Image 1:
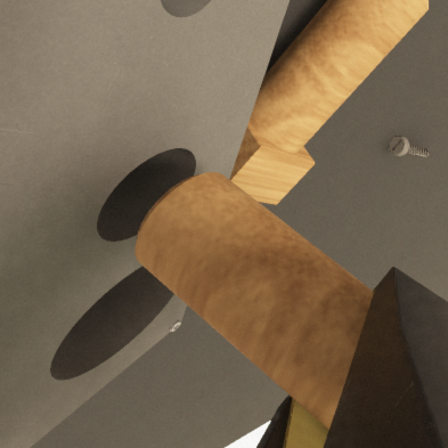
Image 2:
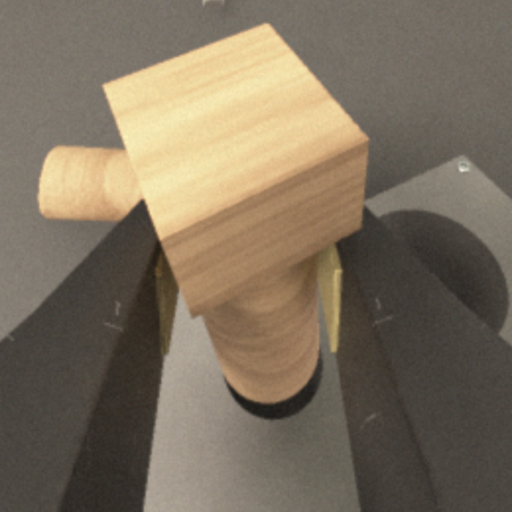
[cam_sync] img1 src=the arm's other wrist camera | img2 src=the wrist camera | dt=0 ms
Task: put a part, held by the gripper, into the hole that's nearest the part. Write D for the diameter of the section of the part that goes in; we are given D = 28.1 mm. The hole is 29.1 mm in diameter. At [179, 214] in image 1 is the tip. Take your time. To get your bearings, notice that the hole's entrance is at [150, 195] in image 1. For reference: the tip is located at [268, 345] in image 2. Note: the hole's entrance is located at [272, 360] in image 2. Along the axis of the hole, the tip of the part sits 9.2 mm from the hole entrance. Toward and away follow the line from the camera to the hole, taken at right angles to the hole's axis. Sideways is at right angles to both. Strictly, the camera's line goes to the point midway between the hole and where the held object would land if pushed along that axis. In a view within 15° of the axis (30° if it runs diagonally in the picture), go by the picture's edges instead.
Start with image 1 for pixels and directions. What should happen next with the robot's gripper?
Swing the part's tail end 5° further from the camera, pivoting on its tip. Move the part 1.0 mm toward the bottom of the picture. Then guide it straight in.
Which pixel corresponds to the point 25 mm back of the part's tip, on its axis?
[254, 276]
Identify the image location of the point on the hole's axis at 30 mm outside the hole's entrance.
[239, 271]
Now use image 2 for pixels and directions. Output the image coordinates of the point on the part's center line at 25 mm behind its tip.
[261, 307]
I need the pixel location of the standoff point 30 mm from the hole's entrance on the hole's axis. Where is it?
[271, 309]
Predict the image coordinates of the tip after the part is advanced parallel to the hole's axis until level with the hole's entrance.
[268, 359]
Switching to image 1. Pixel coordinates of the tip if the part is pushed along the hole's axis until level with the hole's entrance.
[153, 191]
